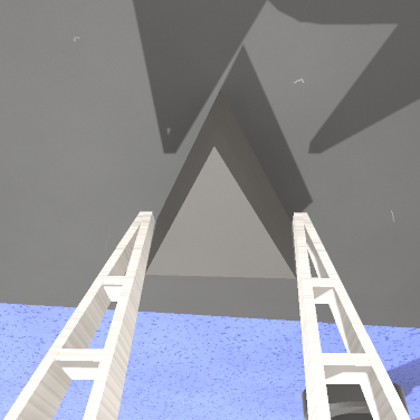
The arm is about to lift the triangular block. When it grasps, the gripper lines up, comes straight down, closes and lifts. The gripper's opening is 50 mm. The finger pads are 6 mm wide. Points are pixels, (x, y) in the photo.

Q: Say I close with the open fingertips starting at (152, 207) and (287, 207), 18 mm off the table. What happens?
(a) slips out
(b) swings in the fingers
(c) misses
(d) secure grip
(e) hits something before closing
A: d
